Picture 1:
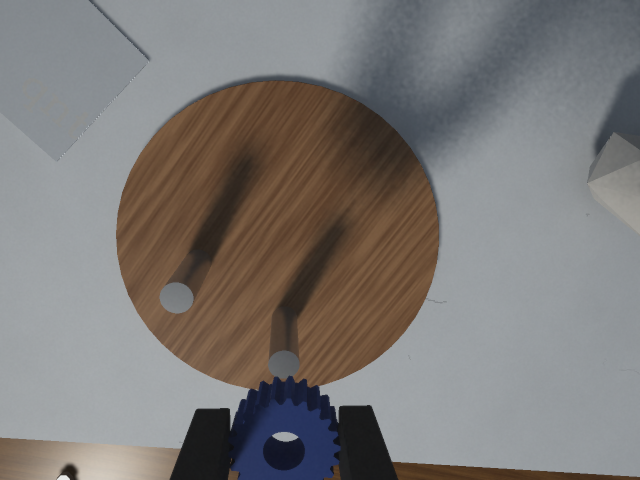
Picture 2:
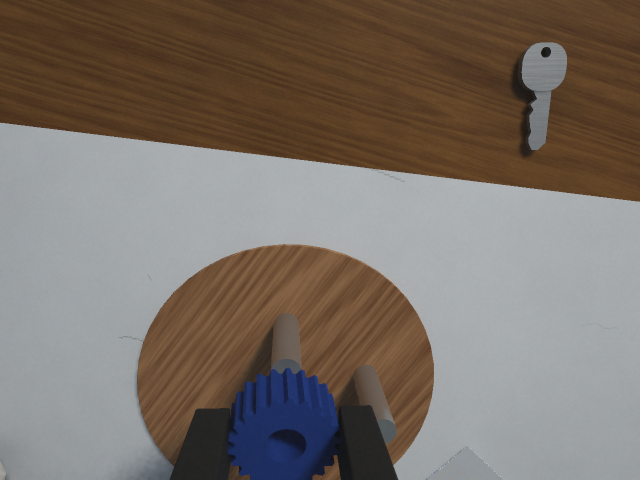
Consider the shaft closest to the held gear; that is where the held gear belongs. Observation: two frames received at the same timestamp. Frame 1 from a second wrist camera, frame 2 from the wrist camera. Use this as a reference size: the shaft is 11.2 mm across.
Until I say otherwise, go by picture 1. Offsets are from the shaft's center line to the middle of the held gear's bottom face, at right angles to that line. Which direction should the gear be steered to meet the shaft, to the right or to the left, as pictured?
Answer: It should be steered to the left.
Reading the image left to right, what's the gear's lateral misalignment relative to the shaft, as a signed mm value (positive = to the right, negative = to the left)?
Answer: +0.8 mm
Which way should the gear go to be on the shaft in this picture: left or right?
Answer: left
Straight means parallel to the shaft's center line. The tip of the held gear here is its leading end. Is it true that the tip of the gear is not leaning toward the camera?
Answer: Yes
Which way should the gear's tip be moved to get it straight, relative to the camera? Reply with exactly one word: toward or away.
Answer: toward
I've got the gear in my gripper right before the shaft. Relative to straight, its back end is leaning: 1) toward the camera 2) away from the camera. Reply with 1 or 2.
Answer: 1
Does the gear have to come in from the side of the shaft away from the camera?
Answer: Yes
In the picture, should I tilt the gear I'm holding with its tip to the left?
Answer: Yes
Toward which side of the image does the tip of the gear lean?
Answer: Right
